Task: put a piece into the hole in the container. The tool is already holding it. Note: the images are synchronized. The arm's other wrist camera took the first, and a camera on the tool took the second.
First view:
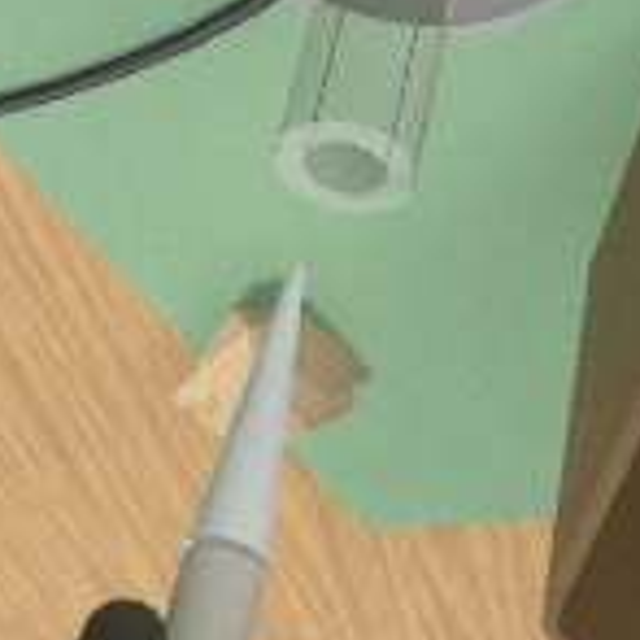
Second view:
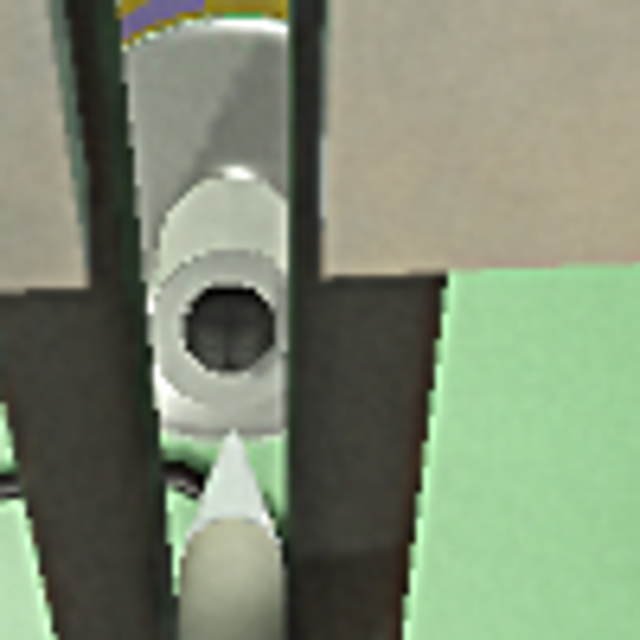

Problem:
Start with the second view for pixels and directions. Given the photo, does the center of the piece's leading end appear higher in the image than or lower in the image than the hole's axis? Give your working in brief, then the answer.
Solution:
Tip at (232, 441), hole at (229, 329)
Gap along the axis ≈ 7.7 mm
Pushed straight in, it lands at (232, 415)
Its miss has a component of 86.2 px down in the image
Scale that way ≈ 11.47 px/mm
Offset = 86.2 / 11.47 = 7.5 mm
Answer: Lower
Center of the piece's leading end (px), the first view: (297, 269)
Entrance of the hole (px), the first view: (344, 168)
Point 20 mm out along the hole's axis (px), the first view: (302, 340)
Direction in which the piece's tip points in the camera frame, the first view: [0.26, -0.79, 0.56]
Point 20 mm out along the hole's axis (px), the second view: (228, 392)
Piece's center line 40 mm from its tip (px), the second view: (230, 605)
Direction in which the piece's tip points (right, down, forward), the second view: [0.11, -0.40, 0.91]
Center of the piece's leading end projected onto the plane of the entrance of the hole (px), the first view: (313, 207)
